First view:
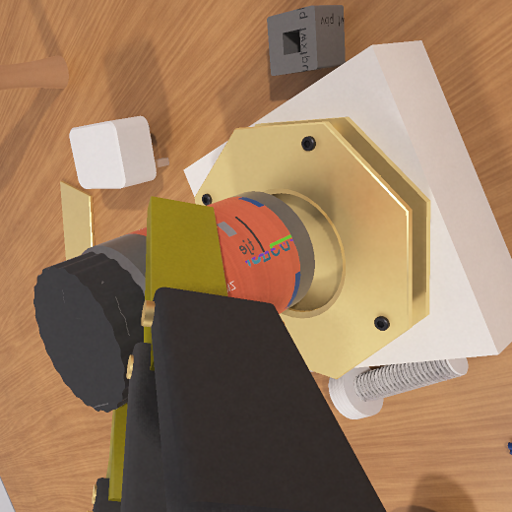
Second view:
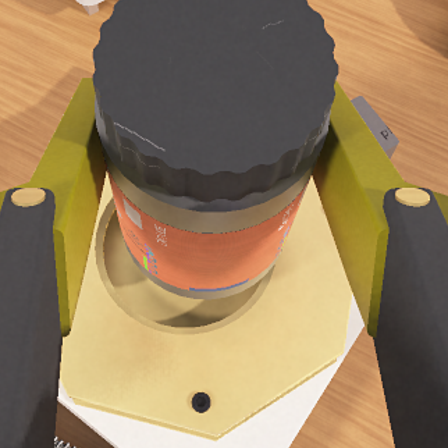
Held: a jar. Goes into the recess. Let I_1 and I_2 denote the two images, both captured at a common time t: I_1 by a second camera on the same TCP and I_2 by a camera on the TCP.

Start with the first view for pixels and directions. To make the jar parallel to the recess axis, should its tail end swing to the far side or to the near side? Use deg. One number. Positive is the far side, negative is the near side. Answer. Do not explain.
+1.5
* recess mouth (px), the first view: [285, 254]
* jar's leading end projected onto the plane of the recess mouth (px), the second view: [203, 234]
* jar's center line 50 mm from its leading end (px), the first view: [158, 300]
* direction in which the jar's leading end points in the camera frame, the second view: [0.00, 0.44, 0.90]
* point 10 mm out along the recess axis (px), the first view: [267, 262]
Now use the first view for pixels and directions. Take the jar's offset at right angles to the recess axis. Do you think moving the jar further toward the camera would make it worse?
Yes
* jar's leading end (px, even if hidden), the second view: [204, 219]
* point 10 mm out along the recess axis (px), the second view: [185, 229]
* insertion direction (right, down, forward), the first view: [0.75, -0.29, 0.59]
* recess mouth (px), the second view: [185, 242]
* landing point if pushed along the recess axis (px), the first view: [285, 241]
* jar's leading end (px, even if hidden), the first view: [264, 249]
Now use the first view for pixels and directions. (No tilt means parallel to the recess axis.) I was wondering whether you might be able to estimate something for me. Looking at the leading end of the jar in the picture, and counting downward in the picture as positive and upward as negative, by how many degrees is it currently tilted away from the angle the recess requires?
-1.7°
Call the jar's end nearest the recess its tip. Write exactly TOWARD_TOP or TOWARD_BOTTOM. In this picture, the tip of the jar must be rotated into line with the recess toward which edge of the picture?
TOWARD_BOTTOM
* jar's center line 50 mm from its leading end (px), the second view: [209, 135]
